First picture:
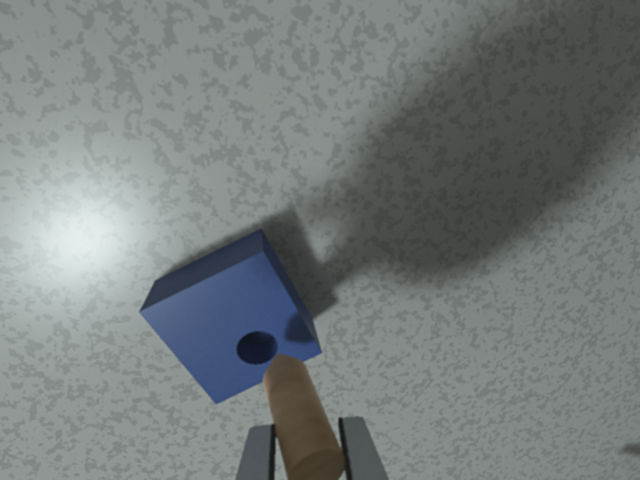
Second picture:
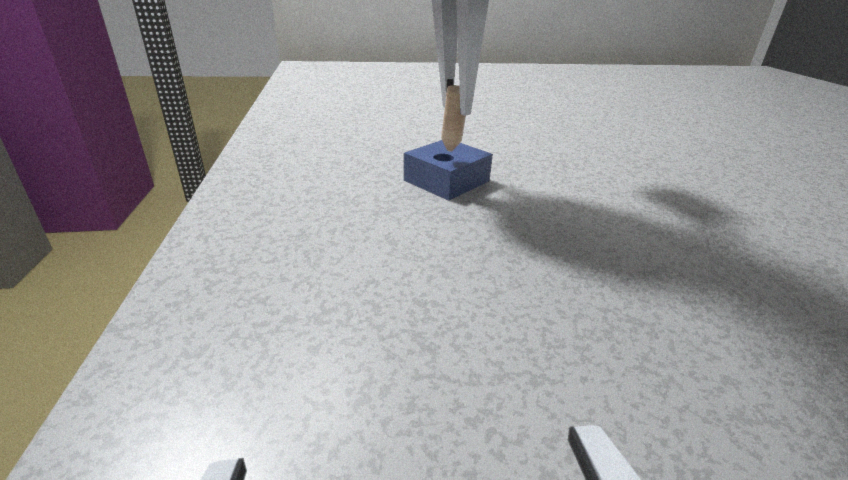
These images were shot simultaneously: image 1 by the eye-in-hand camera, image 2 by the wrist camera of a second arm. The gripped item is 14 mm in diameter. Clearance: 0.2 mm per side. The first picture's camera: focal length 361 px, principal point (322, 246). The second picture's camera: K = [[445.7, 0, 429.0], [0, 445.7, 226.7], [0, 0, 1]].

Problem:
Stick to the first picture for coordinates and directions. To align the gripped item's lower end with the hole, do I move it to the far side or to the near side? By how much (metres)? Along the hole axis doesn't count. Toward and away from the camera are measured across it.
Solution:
0.0008 m to the far side

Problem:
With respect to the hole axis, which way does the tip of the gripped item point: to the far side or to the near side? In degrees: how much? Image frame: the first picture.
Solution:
1° to the far side

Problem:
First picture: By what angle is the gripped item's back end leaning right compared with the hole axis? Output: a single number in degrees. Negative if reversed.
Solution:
8

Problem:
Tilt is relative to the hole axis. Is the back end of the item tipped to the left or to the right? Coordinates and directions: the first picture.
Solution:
right
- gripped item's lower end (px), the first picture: (279, 359)
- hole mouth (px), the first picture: (257, 348)
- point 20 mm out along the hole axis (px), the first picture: (258, 390)
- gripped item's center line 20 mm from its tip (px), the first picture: (294, 403)
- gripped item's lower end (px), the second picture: (449, 149)
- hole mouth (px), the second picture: (443, 157)
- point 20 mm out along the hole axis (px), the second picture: (445, 129)
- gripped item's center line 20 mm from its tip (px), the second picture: (453, 122)
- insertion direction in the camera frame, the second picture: [-0.04, 0.86, 0.51]
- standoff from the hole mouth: 0.0080 m
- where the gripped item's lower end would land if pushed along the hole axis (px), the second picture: (449, 161)
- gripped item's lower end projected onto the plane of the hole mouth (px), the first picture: (278, 343)
